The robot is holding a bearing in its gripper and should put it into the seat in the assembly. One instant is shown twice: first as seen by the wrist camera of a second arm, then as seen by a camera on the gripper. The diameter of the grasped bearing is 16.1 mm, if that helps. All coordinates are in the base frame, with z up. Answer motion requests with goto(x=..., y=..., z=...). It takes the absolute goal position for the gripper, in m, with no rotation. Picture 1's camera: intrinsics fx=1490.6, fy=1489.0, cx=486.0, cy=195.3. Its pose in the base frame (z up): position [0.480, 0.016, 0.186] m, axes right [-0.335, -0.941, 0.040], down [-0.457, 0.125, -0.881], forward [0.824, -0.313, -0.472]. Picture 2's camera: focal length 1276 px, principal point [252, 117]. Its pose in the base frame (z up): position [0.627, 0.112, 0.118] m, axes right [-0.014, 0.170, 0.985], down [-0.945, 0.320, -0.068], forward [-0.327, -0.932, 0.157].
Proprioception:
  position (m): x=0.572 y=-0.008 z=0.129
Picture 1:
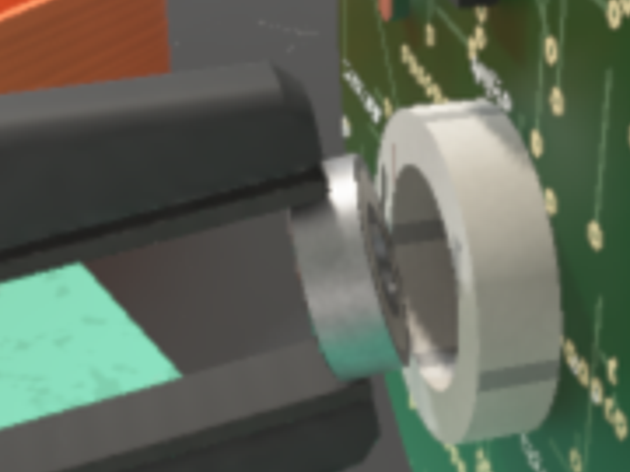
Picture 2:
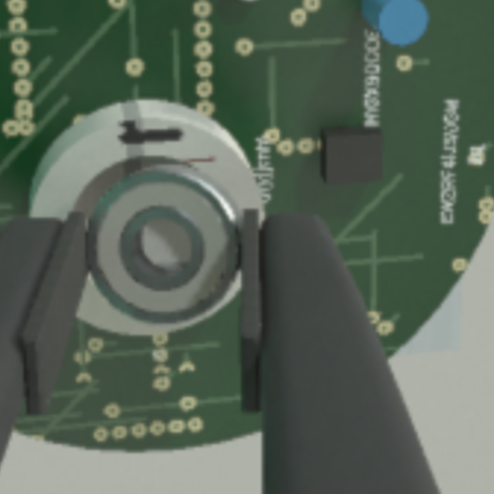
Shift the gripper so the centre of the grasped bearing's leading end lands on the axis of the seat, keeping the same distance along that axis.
goto(x=0.572, y=-0.008, z=0.127)
